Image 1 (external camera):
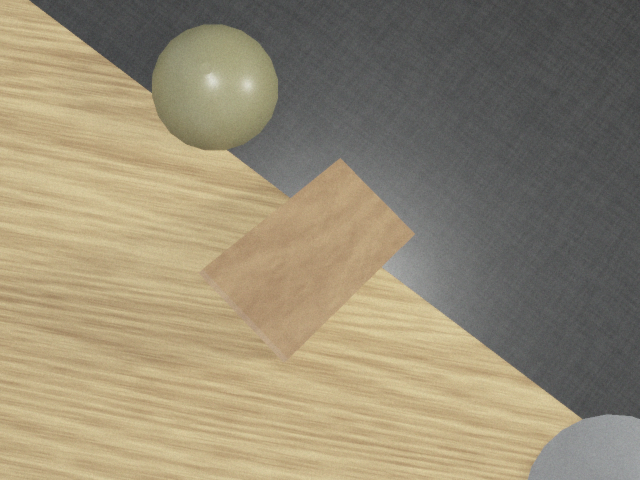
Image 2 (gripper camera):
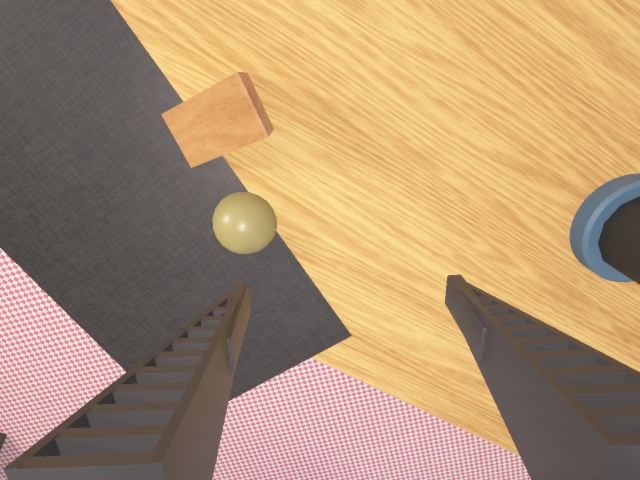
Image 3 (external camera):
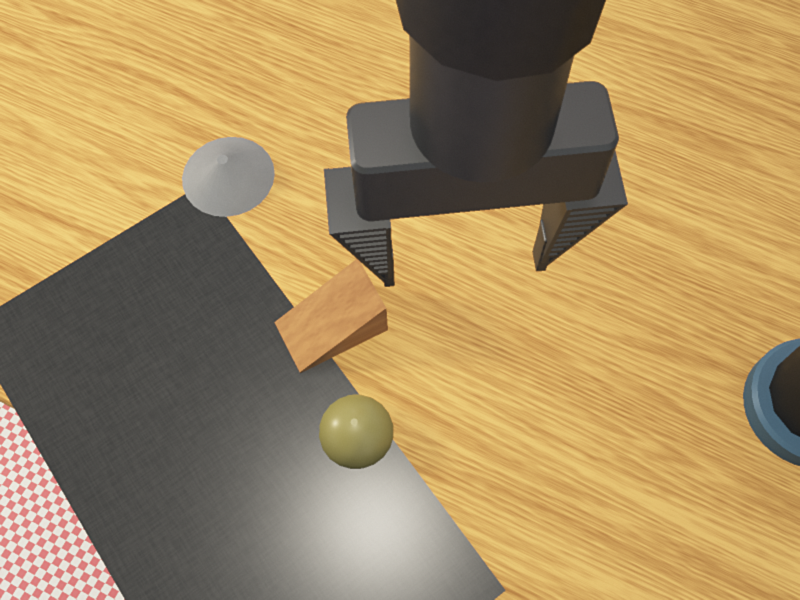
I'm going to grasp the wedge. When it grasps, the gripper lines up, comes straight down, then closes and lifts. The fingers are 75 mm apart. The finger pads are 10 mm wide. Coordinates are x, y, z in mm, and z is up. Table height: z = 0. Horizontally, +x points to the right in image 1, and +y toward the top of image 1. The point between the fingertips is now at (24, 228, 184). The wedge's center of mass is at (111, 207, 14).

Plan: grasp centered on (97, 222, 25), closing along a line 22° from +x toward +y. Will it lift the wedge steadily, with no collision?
No
